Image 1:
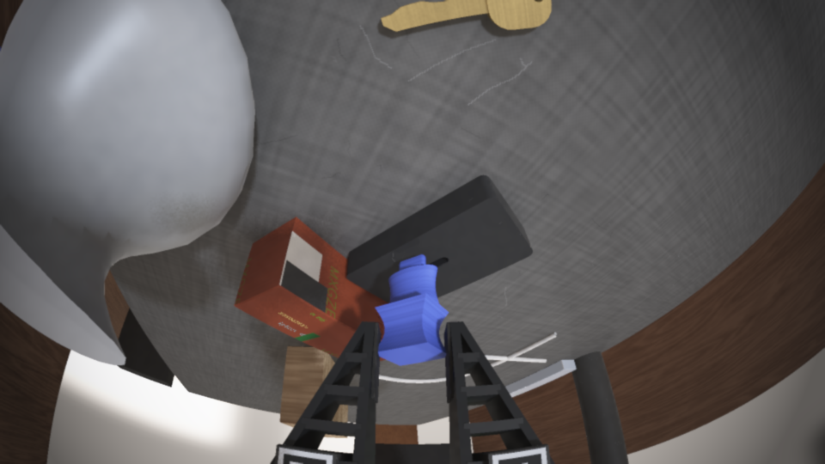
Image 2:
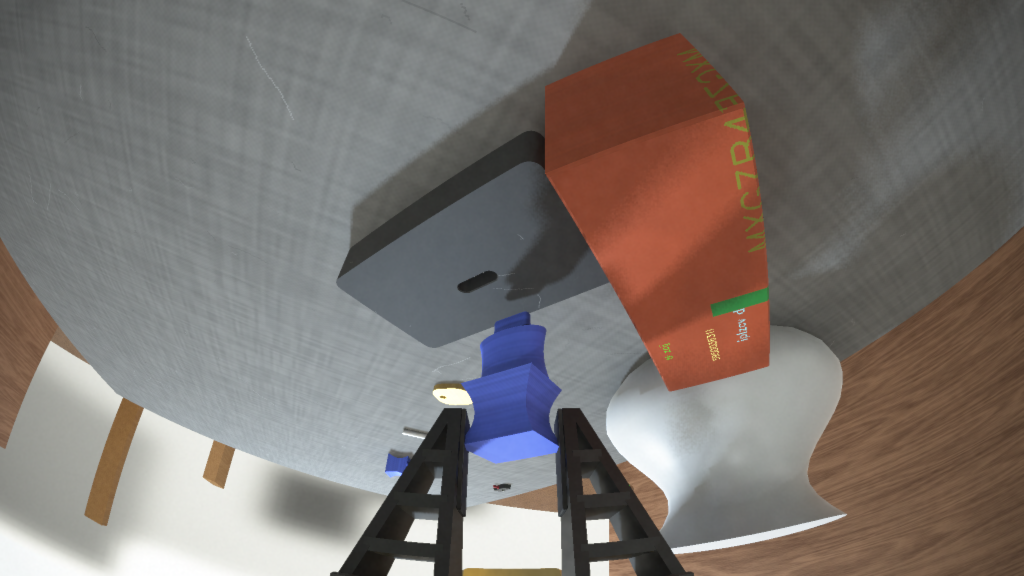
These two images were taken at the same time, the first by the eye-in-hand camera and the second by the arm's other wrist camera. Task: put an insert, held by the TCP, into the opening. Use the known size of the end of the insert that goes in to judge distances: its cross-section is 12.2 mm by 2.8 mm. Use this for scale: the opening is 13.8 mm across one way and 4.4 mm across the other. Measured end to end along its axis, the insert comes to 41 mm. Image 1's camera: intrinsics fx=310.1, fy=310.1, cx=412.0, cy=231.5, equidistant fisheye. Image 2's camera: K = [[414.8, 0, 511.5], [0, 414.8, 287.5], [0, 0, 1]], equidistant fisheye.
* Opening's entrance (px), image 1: [434, 265]
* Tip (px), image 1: [412, 259]
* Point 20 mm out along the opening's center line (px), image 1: [439, 303]
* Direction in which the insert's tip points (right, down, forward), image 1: [0.00, -0.76, 0.65]
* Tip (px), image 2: [512, 318]
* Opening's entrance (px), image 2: [477, 282]
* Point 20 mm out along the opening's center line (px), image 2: [468, 341]
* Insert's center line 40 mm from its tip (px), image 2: [512, 446]
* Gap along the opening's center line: 4.6 mm
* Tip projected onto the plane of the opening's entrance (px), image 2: [513, 306]
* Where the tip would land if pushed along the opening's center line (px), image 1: [411, 251]
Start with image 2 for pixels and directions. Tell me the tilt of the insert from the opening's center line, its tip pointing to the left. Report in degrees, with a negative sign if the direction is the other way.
+3.4
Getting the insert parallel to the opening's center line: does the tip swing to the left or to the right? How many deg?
Right, 3.4°
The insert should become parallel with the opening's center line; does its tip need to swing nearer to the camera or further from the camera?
Nearer
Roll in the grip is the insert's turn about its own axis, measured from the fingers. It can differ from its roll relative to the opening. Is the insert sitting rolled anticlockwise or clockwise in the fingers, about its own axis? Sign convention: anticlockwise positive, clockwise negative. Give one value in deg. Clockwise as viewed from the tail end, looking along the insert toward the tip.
+31.0
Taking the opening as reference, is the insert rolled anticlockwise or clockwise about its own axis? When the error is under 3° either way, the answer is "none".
Clockwise
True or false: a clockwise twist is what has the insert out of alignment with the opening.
True
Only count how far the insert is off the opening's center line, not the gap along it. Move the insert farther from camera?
No
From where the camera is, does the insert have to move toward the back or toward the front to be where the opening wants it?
front
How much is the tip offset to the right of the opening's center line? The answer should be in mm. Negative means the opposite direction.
+11.4
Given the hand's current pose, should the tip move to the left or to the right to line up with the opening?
Left
